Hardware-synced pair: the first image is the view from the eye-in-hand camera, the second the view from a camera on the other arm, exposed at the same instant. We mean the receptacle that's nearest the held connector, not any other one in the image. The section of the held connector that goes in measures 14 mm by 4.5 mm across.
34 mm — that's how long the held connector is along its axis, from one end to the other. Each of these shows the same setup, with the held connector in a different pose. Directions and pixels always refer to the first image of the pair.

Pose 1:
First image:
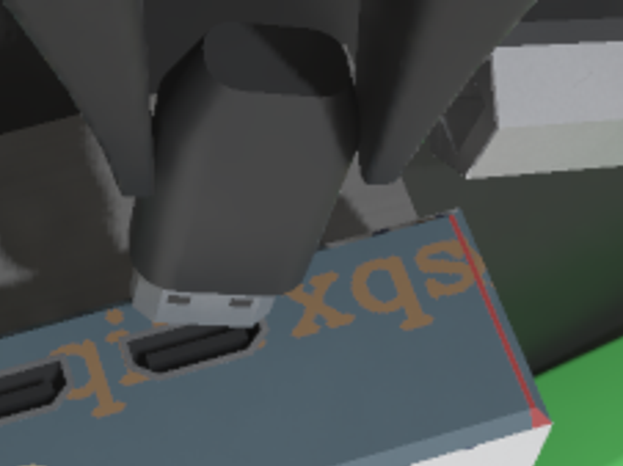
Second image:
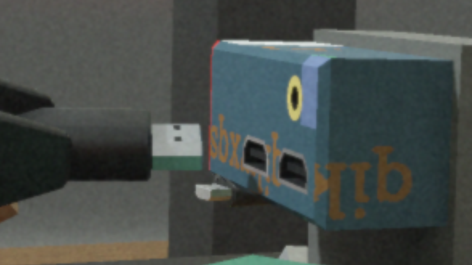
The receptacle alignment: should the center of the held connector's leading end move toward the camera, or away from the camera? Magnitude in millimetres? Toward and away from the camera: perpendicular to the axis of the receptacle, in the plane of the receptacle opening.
1.9 mm away

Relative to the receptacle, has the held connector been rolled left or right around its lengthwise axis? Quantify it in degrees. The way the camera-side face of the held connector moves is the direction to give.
13° left

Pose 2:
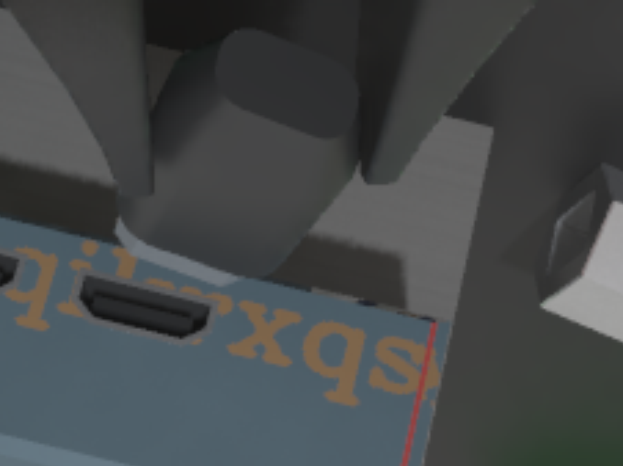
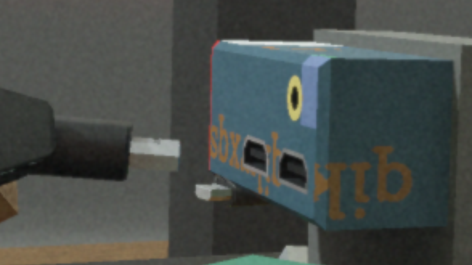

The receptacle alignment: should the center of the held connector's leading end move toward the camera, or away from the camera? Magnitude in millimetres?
0.4 mm away

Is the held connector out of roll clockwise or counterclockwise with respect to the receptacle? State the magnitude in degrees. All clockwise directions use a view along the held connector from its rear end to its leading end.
1° counterclockwise

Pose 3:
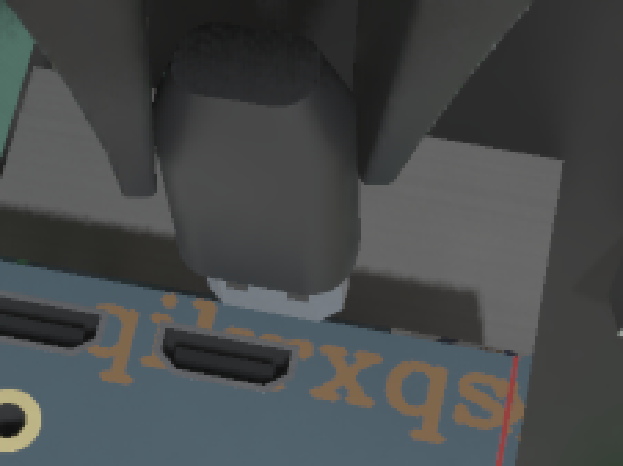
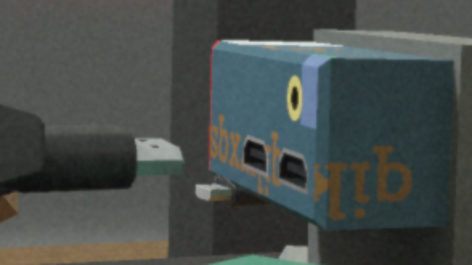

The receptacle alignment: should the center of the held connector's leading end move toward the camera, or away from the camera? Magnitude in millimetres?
0.4 mm away

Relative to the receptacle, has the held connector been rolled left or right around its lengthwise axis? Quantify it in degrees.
4° left

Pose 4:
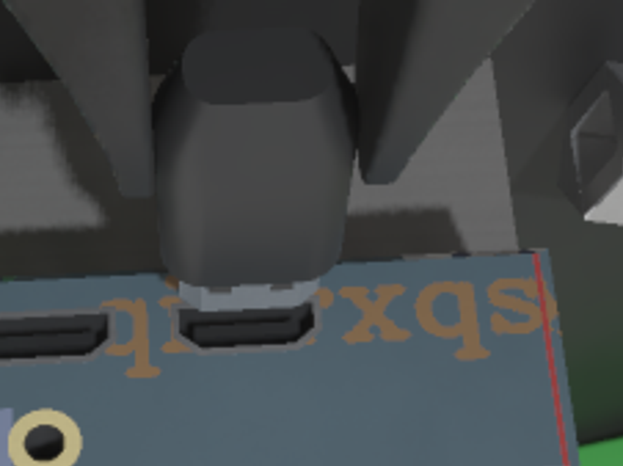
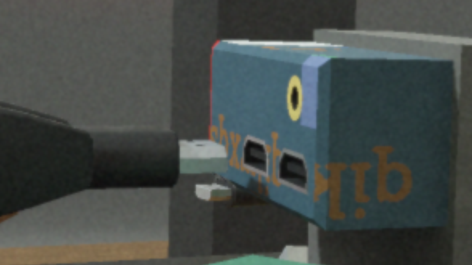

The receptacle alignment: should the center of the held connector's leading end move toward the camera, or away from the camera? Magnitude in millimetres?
0.0 mm

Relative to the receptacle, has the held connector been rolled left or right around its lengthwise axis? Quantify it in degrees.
0°
